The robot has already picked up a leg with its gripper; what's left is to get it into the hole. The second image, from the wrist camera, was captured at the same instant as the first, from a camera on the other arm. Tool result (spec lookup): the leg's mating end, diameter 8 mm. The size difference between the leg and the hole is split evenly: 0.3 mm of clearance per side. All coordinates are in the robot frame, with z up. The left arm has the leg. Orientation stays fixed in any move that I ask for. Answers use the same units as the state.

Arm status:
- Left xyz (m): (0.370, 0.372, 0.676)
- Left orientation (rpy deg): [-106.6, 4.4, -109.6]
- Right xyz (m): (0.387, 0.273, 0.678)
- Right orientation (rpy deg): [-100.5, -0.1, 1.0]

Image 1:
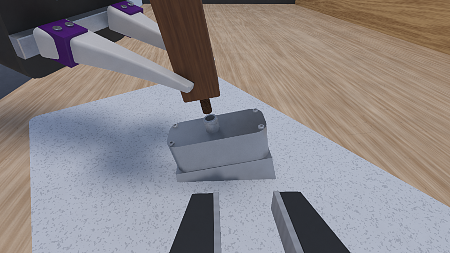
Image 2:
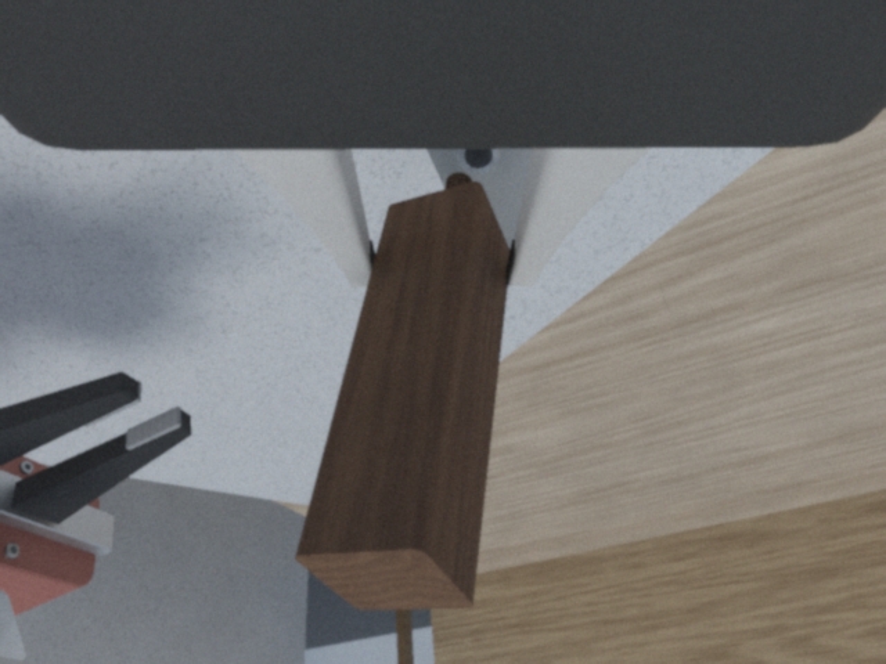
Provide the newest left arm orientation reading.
[-106.6, 4.4, -109.6]

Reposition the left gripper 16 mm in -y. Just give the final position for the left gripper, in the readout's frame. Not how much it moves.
(0.370, 0.356, 0.676)
